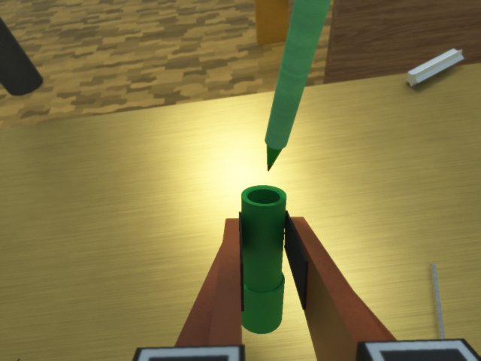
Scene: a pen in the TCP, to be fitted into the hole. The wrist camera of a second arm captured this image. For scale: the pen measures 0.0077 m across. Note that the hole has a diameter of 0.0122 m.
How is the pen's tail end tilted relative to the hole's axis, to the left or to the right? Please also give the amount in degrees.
Right, 8°
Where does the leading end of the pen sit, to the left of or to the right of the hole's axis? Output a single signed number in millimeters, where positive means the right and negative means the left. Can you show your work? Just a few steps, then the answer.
Leading end at (268,170), hole at (263,194)
Gap along the axis ≈ 7.6 mm
Pushed straight in, it lands at (267,188)
Its miss has a component of 3.6 px to the right
Scale that way ≈ 2.65 px/mm
Offset = 3.6 / 2.65 = 1.4 mm
Answer: +1.4
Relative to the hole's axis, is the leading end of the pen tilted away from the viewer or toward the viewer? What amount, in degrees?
Away, 28°
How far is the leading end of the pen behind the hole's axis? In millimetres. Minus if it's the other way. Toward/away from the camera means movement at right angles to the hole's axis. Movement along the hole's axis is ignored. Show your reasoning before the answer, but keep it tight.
Leading end at (268,170), hole at (263,194)
Gap along the axis ≈ 7.6 mm
Pushed straight in, it lands at (267,188)
Its miss has a component of 6.2 px away from the viewer
Scale that way ≈ 1.2 px/mm
Offset = 6.2 / 1.2 = 5.2 mm
Answer: +5.2
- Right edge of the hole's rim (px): (280,195)
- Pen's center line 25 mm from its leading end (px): (281,120)
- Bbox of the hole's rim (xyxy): [247, 187, 280, 202]
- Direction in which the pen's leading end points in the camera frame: [-0.09, 0.60, 0.80]
